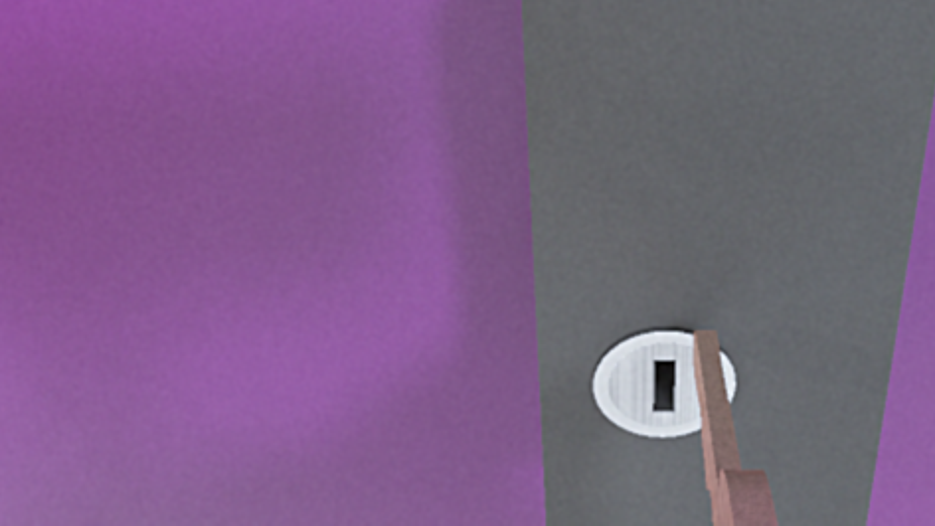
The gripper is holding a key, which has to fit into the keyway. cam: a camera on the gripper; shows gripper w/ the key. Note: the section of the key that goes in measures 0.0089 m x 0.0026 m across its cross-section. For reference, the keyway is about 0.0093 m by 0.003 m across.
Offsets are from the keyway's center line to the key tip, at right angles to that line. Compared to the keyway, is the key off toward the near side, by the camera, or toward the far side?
Toward the near side, 8 mm.
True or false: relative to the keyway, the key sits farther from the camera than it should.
False
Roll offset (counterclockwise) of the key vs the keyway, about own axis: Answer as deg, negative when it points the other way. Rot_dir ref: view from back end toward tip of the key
0
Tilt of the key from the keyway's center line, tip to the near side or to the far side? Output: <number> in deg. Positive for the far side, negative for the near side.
8
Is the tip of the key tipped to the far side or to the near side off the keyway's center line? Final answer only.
Far side
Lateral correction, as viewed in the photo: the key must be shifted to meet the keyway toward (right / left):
Left
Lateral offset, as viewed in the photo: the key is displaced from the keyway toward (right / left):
Right
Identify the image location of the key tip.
[702, 346]
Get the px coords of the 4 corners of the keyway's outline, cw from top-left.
[653, 359], [676, 359], [674, 411], [652, 411]
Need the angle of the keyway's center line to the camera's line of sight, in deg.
47
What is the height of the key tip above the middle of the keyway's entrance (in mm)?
2
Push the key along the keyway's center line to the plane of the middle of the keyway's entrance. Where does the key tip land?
[701, 334]
